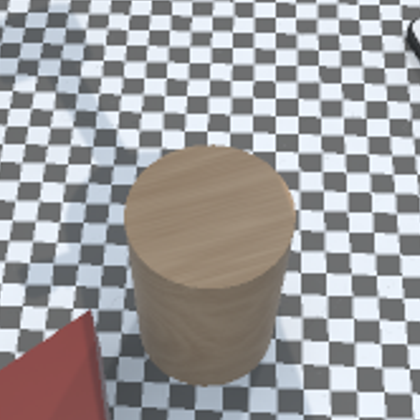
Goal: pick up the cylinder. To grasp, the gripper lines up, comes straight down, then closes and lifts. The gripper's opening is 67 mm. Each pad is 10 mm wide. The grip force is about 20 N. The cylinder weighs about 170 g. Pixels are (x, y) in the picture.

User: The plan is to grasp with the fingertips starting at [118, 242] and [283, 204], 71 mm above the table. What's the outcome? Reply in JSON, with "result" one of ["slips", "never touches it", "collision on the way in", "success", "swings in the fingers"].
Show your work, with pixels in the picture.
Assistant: Way in: clear.
The fingers overlap it by 21 mm from their tips.
Width at the pads: 61 mm
Once gripped, the pads press on it about 5° from head-on.
Weight: about 170 g
Center of mass: [207, 275], 10 mm horizontally from the middle of where it's gripped
The pads can hold that.
Answer: {"result": "success"}
